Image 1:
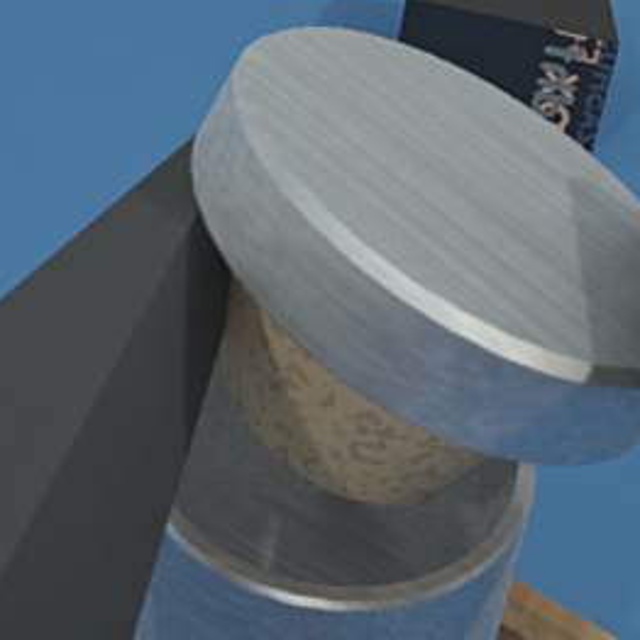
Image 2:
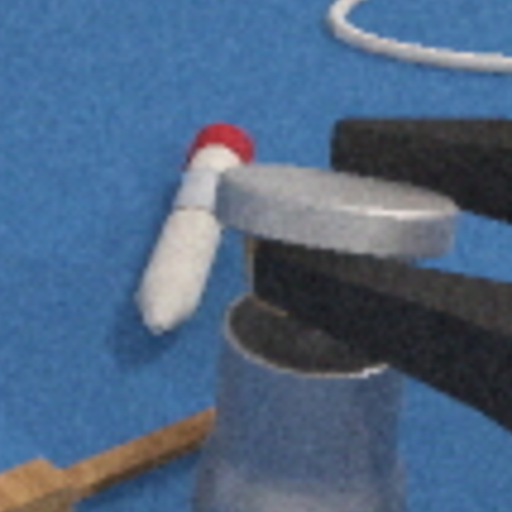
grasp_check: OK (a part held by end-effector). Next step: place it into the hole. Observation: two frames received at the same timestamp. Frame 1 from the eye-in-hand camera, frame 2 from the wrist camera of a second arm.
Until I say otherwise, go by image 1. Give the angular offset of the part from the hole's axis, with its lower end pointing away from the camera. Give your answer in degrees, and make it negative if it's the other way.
-2
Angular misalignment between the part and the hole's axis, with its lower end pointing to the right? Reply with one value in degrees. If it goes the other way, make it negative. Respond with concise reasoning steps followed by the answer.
Lower end at (345, 386)
20 mm back along its center line: (451, 217)
If it were straight, that would be at (384, 198)
The difference has a component of 69.4 px to the right
At about 11.16 px/mm, that's 69.4 / 11.16 = 6.2 mm
Its back end leans asin(6.2 / 20) = 18° that way, so its lower end points to the left
So: -18
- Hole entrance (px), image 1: (339, 425)
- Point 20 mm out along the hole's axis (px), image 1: (377, 241)
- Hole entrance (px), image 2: (315, 325)
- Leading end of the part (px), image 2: (315, 308)
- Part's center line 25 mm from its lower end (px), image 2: (337, 187)
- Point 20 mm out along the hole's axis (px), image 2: (324, 239)
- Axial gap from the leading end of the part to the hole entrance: 4.2 mm
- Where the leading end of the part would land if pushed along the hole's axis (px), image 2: (314, 325)
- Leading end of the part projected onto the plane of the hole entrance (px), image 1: (338, 423)
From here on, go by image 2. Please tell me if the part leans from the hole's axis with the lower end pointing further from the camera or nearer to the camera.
Nearer
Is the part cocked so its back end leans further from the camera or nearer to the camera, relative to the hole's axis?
Further
